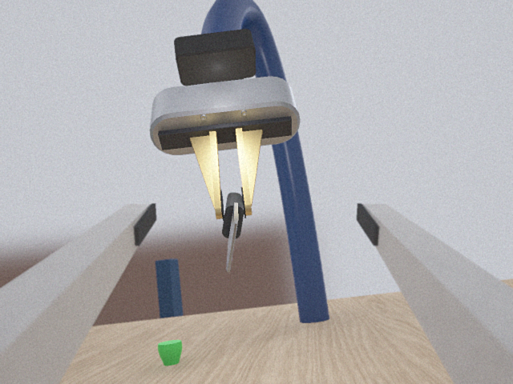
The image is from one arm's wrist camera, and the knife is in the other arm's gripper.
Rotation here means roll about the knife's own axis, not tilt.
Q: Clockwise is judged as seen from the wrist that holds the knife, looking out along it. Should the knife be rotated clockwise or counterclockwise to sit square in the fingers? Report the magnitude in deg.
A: Clockwise, 16°

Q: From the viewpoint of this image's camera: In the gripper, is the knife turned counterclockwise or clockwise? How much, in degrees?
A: Clockwise, 16°

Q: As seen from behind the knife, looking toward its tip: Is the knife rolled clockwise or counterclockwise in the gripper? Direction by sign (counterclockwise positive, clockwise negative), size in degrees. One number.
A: 16

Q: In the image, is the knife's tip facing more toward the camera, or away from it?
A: Toward
